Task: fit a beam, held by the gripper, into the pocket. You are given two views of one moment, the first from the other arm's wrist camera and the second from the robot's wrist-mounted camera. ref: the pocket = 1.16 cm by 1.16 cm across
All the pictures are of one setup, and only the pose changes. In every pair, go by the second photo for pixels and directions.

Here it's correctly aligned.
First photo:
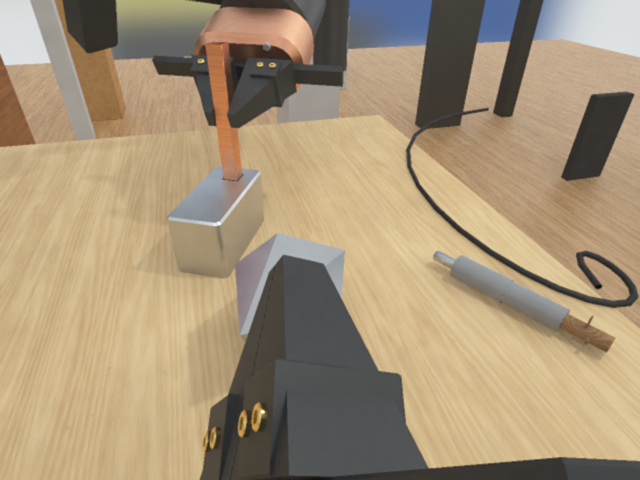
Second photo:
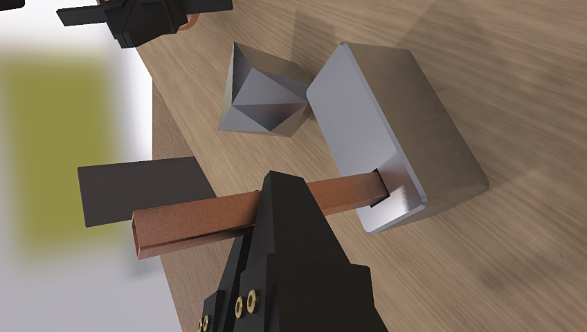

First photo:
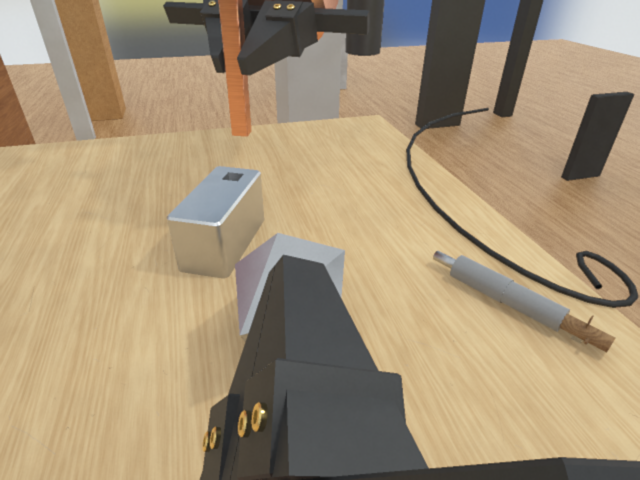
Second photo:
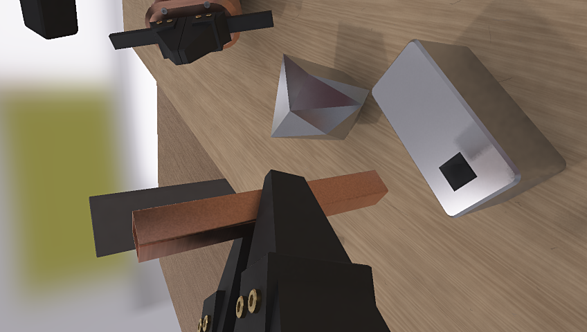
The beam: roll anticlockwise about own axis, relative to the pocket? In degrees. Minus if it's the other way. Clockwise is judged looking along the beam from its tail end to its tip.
+5
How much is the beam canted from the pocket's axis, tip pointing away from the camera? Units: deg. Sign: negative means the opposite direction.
-1
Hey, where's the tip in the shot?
x=374, y=187
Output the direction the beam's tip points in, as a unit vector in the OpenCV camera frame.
[0.85, -0.12, 0.52]

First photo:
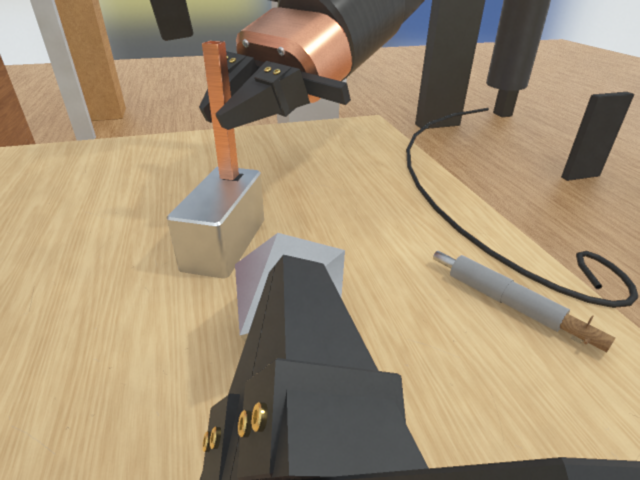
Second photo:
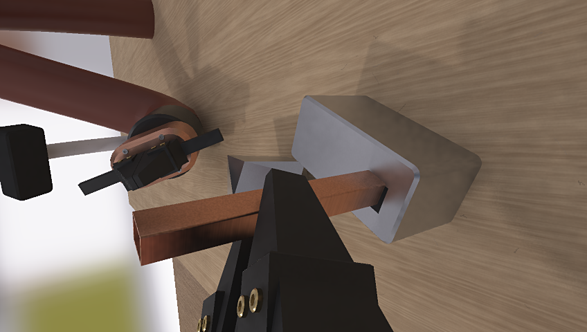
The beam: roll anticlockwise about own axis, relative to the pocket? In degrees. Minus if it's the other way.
-2
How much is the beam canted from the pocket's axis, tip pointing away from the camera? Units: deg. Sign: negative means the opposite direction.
+1
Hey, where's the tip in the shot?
x=372, y=187
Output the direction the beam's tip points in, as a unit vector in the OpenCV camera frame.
[0.83, -0.12, 0.54]

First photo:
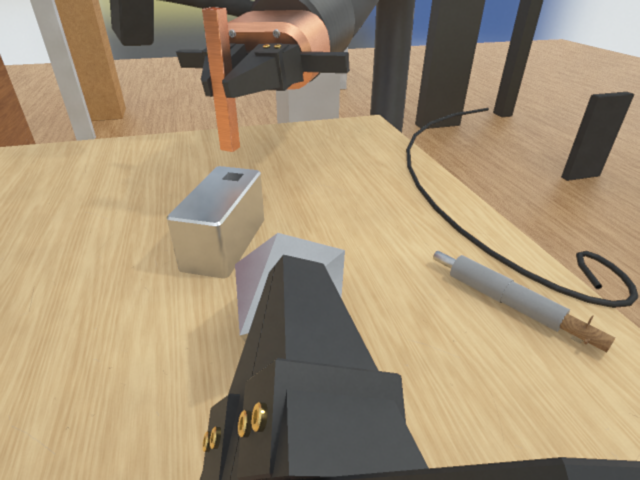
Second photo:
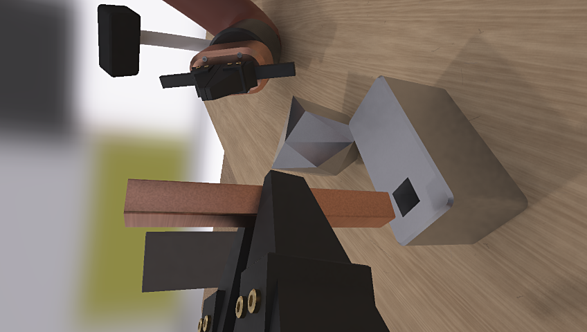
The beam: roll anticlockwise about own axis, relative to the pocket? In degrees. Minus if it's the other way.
-9
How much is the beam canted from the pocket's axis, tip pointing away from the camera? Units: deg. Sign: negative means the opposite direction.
0
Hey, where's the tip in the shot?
x=383, y=210
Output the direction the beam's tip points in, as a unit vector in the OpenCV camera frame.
[0.93, 0.07, 0.37]

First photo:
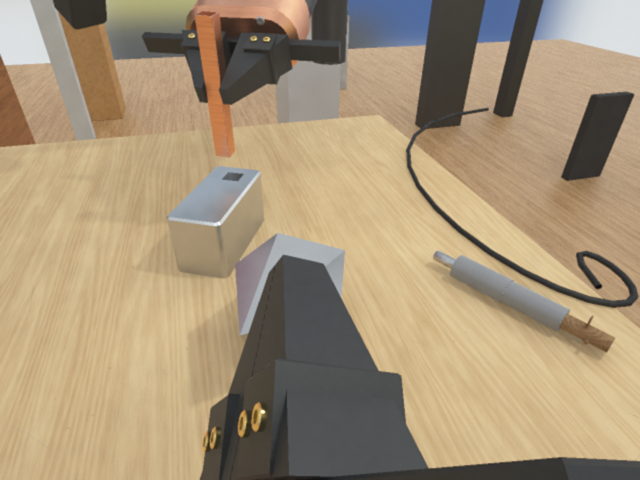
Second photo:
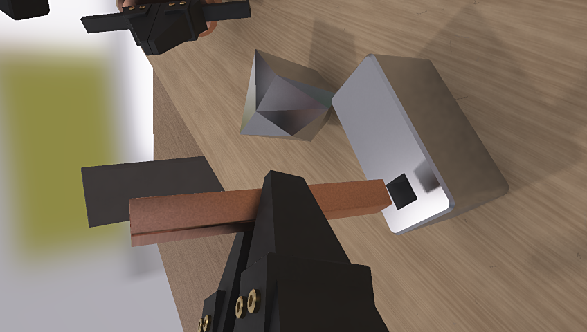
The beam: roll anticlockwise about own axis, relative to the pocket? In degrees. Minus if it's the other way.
0
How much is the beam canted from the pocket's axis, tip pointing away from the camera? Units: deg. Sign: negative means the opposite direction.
-4
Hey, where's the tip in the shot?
x=379, y=196
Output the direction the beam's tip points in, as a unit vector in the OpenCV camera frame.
[0.89, -0.04, 0.46]
